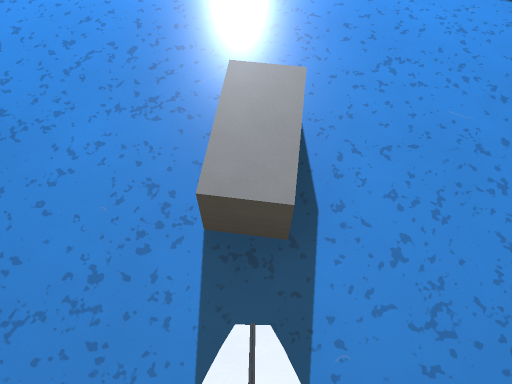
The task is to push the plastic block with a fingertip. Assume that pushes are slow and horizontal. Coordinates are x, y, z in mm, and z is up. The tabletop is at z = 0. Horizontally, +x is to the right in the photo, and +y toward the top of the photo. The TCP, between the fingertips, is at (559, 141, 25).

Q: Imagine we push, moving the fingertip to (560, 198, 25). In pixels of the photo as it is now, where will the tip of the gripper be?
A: (255, 191)

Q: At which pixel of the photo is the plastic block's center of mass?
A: (257, 145)

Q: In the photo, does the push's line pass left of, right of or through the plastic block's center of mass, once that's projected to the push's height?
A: Through it

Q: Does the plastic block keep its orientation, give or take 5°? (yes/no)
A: yes
